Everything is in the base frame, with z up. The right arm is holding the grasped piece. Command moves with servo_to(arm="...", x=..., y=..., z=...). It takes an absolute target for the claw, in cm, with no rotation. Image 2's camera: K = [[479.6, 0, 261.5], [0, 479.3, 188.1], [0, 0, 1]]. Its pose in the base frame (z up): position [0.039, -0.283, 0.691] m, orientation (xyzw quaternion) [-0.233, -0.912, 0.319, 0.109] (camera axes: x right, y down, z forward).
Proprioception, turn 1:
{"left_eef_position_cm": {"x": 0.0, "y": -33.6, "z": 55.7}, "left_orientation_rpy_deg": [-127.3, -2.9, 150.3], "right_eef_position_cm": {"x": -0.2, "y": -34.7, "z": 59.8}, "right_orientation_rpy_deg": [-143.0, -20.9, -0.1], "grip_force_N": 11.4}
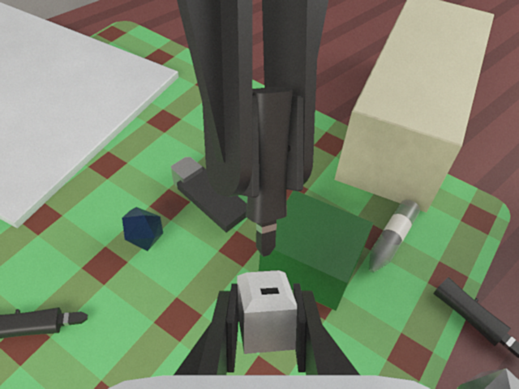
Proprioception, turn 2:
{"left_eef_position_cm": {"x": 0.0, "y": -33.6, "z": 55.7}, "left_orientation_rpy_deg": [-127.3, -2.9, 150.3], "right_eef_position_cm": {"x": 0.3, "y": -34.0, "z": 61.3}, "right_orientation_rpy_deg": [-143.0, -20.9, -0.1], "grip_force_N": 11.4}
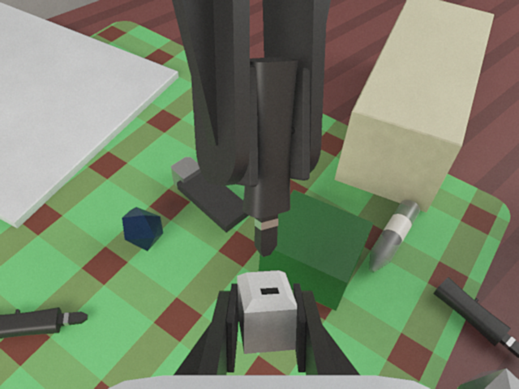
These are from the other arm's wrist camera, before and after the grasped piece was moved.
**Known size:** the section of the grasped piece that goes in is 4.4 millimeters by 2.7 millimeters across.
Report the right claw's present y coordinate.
-34.0
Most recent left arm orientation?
[-127.3, -2.9, 150.3]
